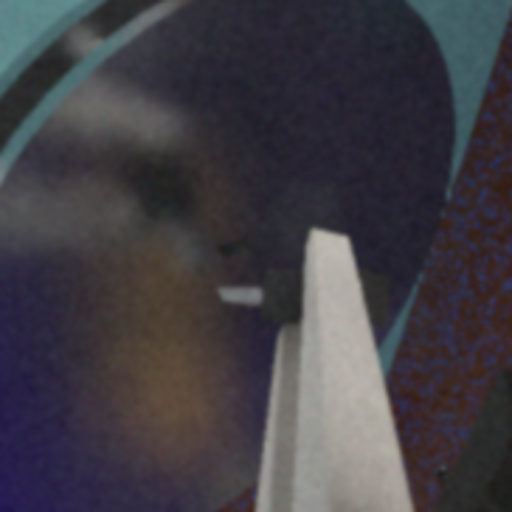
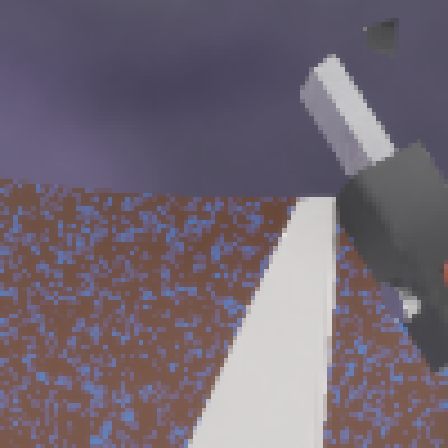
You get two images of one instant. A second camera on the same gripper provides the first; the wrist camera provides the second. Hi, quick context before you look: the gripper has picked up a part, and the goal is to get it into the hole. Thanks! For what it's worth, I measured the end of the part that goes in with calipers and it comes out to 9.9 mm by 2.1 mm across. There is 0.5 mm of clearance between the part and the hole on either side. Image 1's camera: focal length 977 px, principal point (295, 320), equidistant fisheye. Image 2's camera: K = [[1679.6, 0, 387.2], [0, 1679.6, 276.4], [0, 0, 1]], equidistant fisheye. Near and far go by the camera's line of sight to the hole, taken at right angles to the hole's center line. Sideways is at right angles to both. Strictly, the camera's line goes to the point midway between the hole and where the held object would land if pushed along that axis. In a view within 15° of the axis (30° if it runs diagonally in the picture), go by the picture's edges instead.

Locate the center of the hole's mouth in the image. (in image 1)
(237, 247)
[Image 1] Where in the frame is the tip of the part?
(235, 297)
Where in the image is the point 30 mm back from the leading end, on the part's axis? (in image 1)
(358, 298)
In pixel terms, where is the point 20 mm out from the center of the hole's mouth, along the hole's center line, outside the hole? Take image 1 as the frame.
(310, 301)
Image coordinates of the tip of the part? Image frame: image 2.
(313, 78)
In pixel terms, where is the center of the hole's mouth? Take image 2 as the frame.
(381, 38)
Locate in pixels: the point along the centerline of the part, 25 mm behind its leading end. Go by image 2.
(441, 281)
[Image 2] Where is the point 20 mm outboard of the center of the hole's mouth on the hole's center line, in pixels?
(384, 221)
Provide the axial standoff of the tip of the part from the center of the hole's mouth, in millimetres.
5 mm
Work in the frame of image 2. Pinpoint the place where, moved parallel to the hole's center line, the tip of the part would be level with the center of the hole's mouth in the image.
(313, 29)
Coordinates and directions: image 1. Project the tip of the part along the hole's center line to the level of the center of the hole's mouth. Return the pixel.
(216, 282)
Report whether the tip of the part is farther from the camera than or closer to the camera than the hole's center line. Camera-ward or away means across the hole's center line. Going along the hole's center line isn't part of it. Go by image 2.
Closer
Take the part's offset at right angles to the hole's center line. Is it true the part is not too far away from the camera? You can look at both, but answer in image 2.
Yes
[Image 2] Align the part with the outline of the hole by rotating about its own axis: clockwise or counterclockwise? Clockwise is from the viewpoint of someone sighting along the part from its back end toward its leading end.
Counterclockwise
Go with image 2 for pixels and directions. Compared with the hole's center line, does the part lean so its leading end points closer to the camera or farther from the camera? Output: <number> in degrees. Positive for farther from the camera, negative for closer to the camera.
-1
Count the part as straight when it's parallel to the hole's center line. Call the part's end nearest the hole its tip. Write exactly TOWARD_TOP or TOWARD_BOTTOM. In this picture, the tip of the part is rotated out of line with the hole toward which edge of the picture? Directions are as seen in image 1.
TOWARD_BOTTOM
